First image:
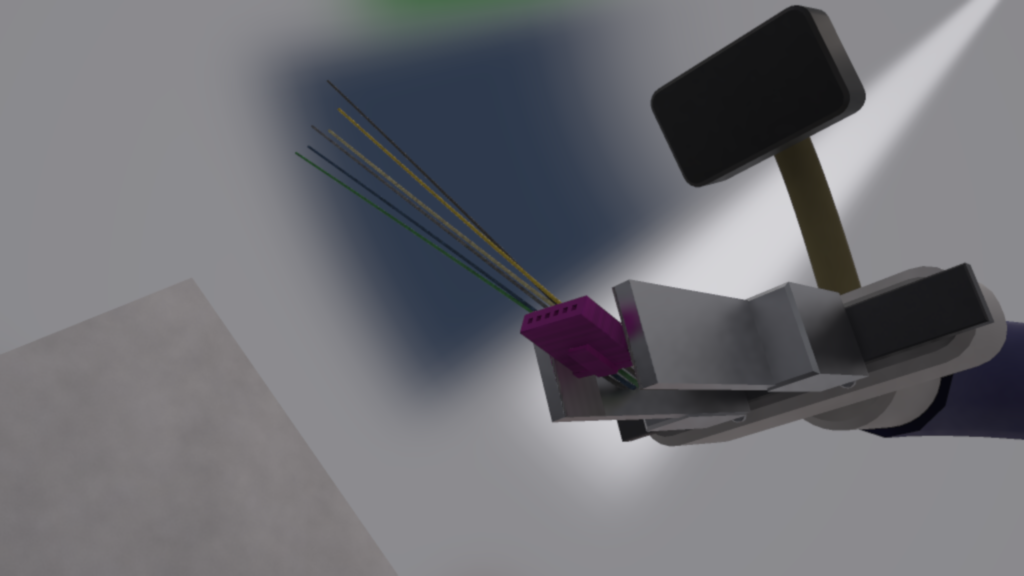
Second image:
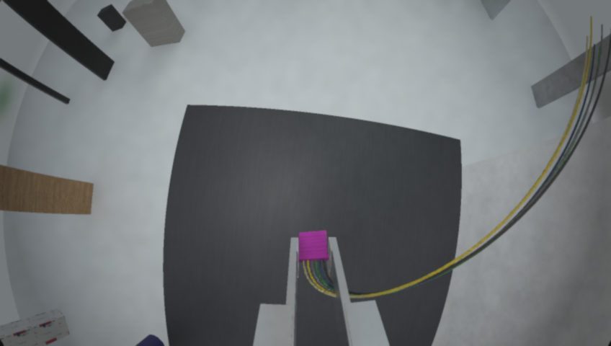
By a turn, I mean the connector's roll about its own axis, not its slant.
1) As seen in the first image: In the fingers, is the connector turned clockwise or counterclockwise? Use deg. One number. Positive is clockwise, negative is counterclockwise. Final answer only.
9.2
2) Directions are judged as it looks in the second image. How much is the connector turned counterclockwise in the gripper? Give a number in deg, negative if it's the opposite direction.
9.2
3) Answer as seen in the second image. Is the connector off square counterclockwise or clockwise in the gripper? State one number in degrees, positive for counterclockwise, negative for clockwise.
9.2
